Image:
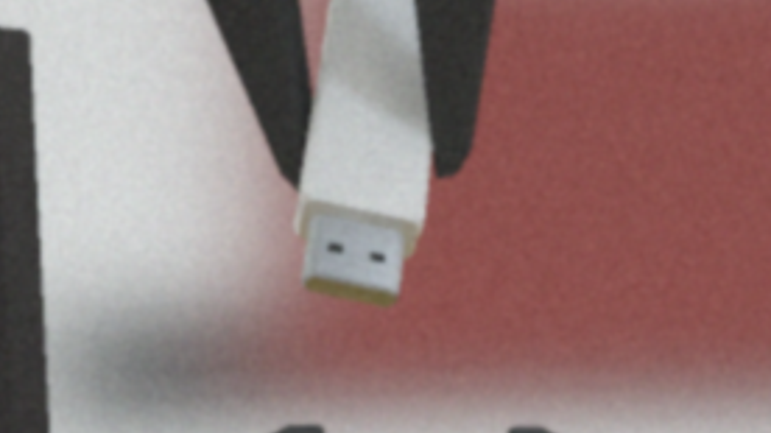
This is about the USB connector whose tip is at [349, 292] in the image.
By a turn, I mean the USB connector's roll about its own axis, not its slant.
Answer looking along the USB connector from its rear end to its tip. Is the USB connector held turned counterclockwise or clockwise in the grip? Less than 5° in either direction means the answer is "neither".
counterclockwise

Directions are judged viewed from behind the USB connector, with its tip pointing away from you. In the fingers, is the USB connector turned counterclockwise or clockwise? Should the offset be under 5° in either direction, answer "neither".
counterclockwise

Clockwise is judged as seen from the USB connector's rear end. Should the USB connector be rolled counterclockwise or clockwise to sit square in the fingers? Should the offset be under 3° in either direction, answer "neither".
clockwise
